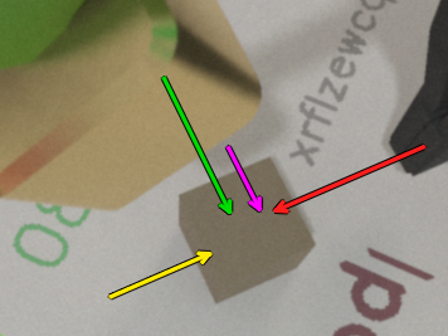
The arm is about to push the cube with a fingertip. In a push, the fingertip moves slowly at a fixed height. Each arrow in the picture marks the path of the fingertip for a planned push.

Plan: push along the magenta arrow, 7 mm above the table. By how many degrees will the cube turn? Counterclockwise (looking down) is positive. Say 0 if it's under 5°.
-16
